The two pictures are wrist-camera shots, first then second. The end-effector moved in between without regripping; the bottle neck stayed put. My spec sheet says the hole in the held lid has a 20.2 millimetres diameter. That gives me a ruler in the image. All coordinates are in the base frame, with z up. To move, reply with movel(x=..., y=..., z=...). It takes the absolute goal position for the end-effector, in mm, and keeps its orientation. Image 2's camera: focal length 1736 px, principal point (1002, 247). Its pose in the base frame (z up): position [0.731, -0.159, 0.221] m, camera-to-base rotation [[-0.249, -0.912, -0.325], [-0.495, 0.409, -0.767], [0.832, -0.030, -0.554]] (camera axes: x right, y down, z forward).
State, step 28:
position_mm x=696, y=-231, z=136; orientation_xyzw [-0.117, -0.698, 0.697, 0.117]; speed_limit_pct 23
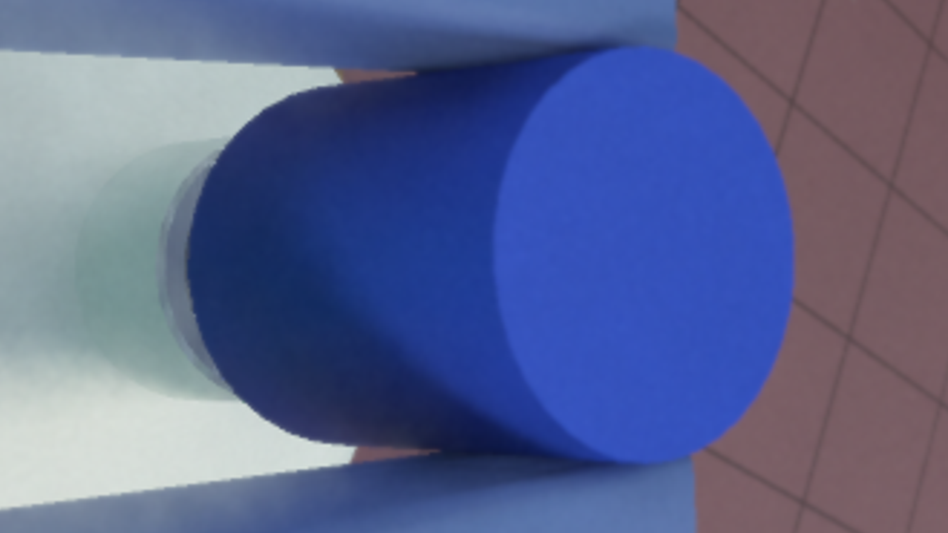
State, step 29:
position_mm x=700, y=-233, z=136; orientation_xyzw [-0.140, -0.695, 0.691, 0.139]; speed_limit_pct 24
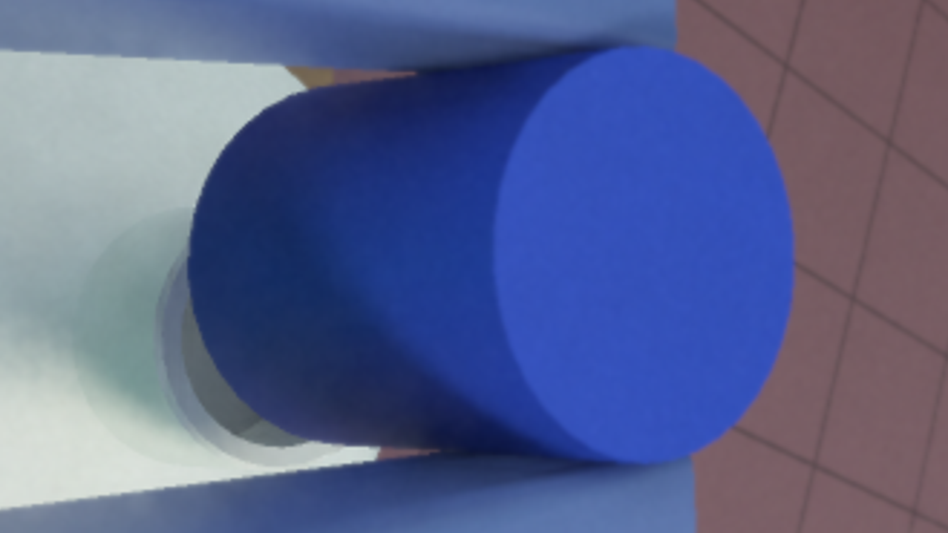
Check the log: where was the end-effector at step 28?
x=696, y=-231, z=136
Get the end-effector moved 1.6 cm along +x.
movel(x=716, y=-233, z=136)
